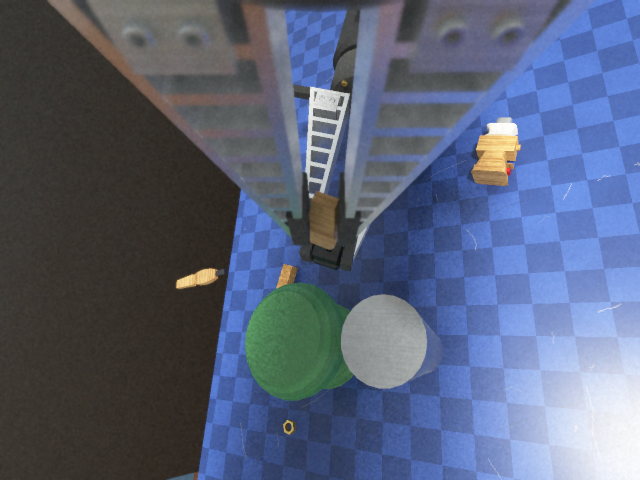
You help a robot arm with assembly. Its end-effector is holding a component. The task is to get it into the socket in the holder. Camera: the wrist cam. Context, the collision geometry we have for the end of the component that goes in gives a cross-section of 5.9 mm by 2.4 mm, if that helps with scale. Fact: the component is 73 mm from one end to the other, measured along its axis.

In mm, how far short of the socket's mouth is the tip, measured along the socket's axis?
Hard to tell from nearly end-on: about 15 to 40 mm. A look from the side would help.
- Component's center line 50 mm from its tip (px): [323, 219]
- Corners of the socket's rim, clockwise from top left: [322, 245], [332, 247], [331, 252], [321, 249]
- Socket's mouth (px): [327, 248]
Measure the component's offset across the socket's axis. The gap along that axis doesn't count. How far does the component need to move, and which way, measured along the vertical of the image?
5.8 mm toward the top
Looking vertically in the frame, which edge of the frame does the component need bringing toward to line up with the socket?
The top edge
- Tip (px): [321, 248]
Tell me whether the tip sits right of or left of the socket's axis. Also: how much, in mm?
Left, 2.0 mm
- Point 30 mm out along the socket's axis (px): [324, 236]
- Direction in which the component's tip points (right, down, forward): [-0.02, 0.27, 0.96]
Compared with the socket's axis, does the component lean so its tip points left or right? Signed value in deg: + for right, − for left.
-5
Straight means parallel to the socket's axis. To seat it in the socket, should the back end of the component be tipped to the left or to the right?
left
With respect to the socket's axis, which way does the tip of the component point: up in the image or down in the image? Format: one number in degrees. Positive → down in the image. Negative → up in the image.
1
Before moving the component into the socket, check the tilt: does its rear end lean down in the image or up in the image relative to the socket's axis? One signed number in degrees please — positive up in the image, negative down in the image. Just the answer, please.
1
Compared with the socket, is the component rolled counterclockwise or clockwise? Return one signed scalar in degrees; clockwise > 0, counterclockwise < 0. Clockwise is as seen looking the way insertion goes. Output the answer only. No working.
3
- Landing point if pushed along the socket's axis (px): [324, 257]
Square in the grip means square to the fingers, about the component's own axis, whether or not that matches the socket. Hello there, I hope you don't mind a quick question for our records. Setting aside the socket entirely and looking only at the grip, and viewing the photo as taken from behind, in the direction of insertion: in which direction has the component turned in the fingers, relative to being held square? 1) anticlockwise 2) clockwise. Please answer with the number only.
2
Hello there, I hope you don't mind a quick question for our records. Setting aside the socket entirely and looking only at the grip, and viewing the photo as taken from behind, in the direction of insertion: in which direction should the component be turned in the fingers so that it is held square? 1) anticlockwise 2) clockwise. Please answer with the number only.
1
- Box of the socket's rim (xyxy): [321, 245, 332, 252]
